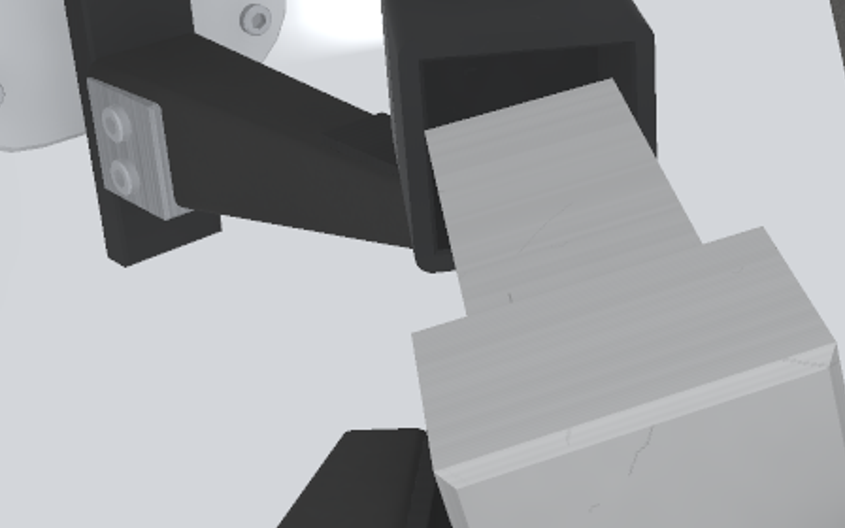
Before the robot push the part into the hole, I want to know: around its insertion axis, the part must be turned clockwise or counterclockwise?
Clockwise

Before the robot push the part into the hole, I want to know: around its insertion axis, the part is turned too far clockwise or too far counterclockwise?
Too far counterclockwise
